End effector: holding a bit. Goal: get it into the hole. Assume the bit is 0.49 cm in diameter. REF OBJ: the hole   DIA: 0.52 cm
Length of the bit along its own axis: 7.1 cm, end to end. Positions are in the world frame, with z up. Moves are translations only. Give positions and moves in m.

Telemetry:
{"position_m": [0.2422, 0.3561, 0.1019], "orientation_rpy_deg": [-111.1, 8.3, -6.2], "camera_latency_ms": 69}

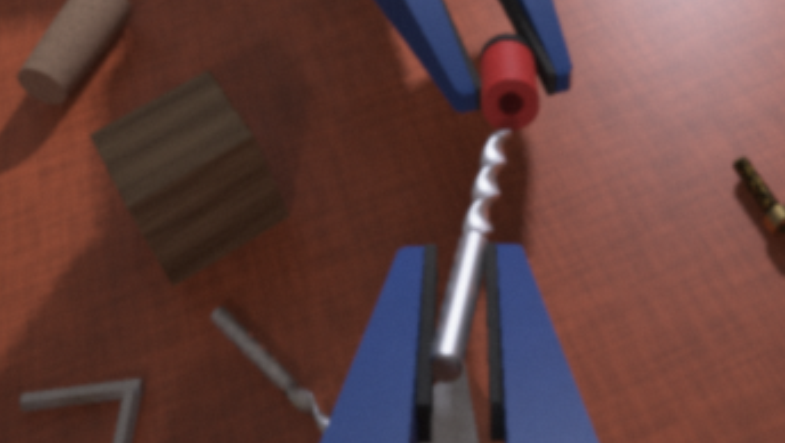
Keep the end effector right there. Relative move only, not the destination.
[0.0000, 0.0000, 0.0000]
